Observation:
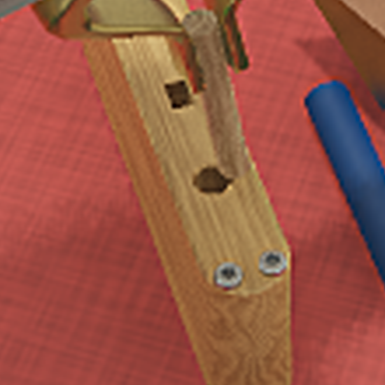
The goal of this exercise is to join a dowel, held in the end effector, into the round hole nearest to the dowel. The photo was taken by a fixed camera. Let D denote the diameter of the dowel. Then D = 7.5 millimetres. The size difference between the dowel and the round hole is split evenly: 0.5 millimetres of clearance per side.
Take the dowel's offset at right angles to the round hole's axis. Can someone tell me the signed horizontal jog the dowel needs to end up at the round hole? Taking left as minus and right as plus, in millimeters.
-5 mm

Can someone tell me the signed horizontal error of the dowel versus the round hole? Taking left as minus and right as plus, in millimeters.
+5 mm

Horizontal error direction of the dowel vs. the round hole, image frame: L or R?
R

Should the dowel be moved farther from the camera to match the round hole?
No

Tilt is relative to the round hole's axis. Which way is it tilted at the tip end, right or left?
right

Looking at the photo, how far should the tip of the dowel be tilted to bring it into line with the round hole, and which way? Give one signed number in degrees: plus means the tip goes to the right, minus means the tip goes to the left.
-6°

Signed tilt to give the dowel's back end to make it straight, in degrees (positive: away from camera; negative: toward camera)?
+3°

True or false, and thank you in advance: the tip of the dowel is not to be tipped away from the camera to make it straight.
True

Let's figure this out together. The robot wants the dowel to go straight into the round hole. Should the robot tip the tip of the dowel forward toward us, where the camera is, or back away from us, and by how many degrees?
Forward toward us, 3 degrees.
